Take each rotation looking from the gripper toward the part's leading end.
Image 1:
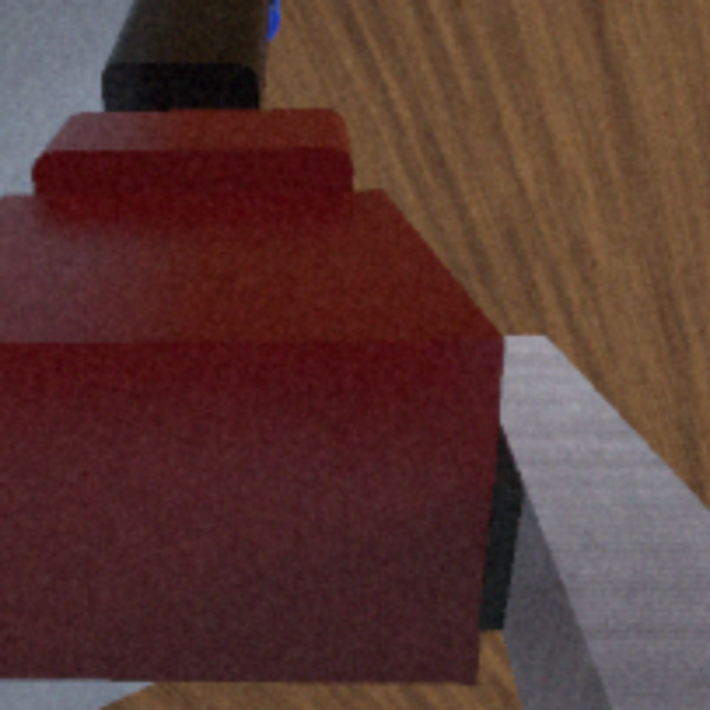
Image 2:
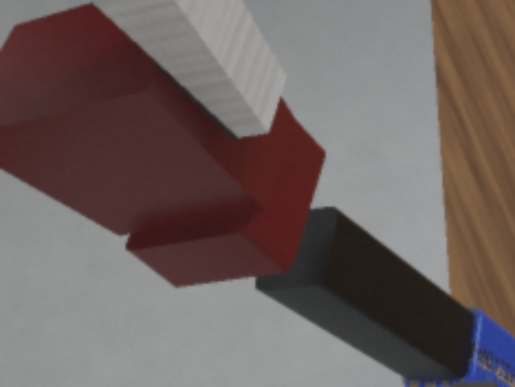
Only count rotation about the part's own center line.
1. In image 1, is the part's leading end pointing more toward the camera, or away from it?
away
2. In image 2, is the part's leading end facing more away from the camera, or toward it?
away
